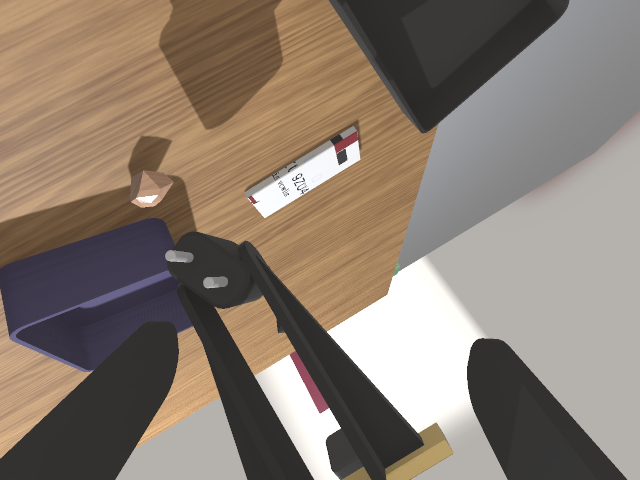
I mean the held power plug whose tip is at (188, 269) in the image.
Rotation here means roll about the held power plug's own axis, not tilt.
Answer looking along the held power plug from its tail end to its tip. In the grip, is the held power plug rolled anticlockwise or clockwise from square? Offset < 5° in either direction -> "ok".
Clockwise
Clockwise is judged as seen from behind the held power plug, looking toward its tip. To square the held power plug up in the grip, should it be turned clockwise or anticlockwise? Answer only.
Anticlockwise
